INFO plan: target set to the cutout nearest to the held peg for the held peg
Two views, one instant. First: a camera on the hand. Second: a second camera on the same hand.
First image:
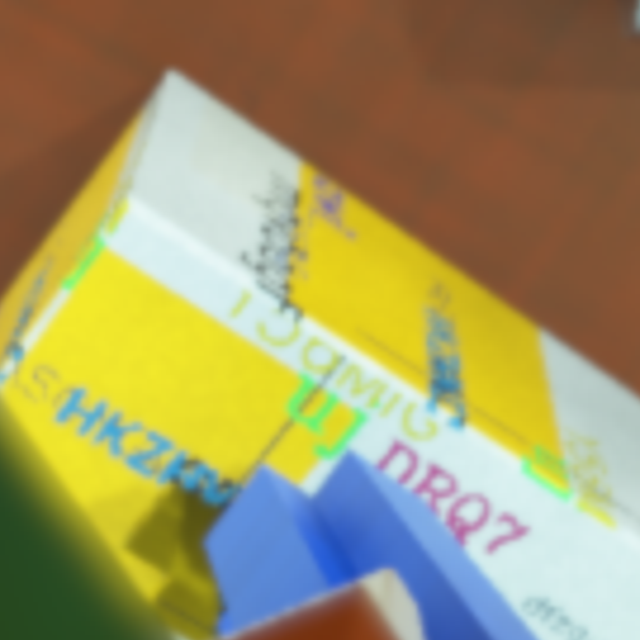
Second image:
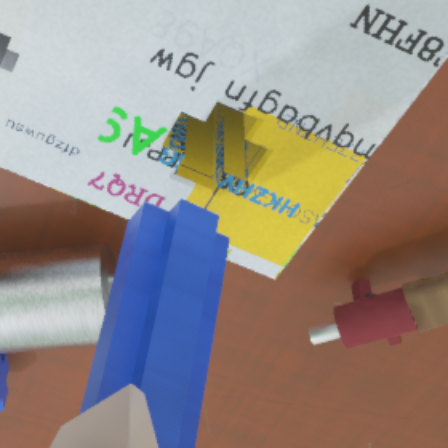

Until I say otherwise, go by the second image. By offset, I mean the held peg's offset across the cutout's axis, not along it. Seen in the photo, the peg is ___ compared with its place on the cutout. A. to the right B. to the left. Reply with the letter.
B

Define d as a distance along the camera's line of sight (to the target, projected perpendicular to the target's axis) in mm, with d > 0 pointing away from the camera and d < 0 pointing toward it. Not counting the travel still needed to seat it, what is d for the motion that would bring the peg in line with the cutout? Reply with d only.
-8.1

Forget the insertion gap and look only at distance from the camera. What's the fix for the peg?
Move it toward the camera.

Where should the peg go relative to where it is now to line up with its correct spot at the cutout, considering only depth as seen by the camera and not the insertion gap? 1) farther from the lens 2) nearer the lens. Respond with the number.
2

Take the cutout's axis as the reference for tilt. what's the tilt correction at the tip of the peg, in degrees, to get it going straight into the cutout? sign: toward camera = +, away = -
-16°

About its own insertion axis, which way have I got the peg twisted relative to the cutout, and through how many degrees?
Clockwise, through 2 degrees.

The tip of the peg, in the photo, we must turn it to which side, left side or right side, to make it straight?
left
